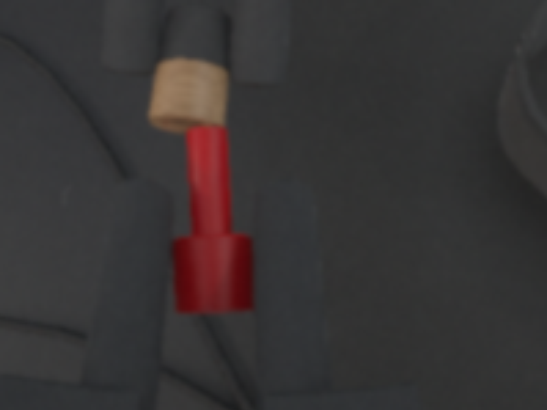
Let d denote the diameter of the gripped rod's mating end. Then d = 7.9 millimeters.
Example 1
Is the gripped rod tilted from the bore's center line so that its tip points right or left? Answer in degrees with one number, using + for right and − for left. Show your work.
Tip at [206, 130]
30 mm back along its center line: [214, 280]
If it were straight, that would be at [189, 280]
The difference has a component of 24.5 px right
At about 5.4 px/mm, that's 24.5 / 5.4 = 4.5 mm
Its back end leans asin(4.5 / 30) = 9° that way, so its tip points left
So: -9
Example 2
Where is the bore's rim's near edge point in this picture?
[186, 119]
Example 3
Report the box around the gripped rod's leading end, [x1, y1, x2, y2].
[187, 126, 226, 135]
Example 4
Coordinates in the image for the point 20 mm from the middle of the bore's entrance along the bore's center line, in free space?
[173, 223]
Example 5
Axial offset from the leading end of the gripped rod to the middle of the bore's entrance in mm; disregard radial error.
0.7 mm
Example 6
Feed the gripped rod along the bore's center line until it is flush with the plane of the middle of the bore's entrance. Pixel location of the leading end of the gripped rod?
[207, 127]
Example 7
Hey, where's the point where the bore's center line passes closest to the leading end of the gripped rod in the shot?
[185, 128]
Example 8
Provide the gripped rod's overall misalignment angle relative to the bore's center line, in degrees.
9°
